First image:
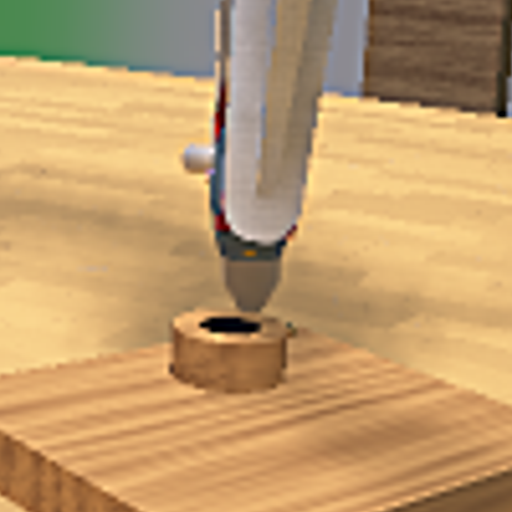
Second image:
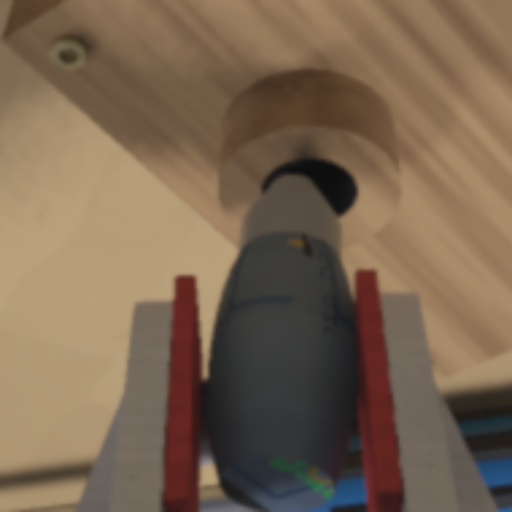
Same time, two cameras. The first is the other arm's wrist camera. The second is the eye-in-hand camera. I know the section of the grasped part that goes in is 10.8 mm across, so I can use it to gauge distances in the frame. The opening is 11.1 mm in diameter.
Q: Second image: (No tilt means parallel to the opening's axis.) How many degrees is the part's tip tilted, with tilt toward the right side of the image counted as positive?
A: 3°
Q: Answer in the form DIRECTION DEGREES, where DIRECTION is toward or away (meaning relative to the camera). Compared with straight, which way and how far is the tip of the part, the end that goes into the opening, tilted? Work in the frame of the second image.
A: toward 4
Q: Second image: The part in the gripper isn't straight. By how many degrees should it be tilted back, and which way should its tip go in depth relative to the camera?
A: 4°, tip away from the camera
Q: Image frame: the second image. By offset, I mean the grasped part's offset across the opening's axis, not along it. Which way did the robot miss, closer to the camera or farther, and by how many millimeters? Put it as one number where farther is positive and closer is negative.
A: -3.7 mm
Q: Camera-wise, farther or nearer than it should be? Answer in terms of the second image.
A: Nearer
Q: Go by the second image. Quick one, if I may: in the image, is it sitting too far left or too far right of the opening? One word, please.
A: left
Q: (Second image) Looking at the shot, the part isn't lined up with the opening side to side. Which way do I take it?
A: Right
